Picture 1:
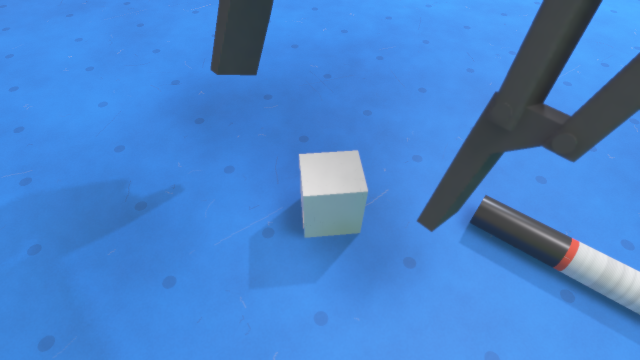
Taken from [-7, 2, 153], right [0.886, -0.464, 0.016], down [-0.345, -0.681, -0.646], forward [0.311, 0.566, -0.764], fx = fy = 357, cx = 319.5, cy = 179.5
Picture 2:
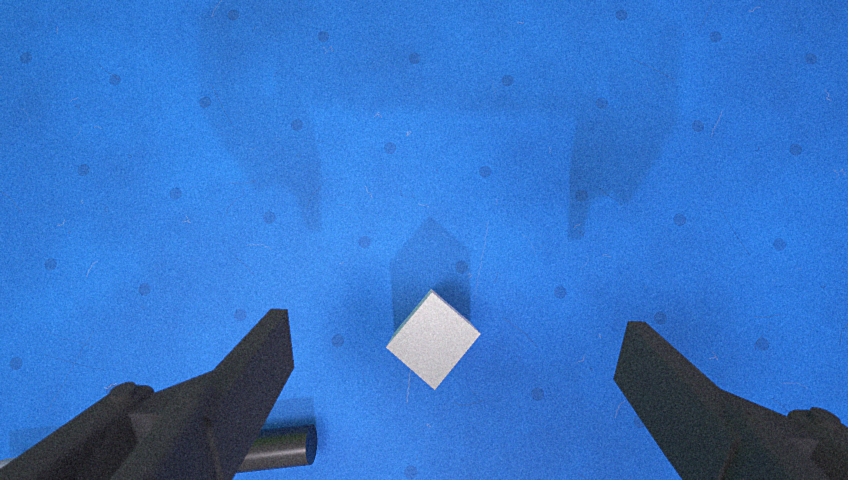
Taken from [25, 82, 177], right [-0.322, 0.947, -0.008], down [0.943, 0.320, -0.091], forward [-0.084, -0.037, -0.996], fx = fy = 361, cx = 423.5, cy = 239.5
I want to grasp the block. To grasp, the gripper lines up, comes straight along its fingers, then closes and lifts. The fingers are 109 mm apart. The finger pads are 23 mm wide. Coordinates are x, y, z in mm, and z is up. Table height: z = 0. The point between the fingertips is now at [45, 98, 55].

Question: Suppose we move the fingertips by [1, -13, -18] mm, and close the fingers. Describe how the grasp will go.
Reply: It slips out as the fingers close.
